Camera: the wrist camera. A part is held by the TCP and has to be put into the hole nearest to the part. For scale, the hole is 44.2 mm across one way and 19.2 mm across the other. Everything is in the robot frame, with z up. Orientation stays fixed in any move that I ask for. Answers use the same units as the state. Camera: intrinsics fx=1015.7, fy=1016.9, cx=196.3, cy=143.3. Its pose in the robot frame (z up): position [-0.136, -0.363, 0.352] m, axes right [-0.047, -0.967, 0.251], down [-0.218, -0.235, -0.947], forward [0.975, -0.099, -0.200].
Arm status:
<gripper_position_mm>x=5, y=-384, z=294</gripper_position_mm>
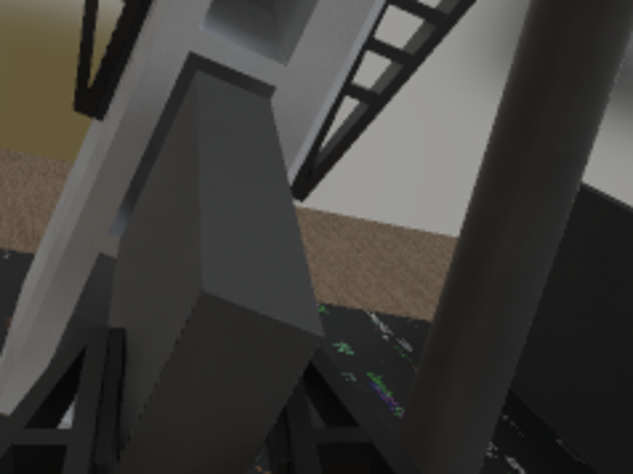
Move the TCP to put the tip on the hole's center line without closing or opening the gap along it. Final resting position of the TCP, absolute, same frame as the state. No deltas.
x=5, y=-383, z=295
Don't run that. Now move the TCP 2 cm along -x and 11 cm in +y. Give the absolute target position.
x=-15, y=-274, z=294
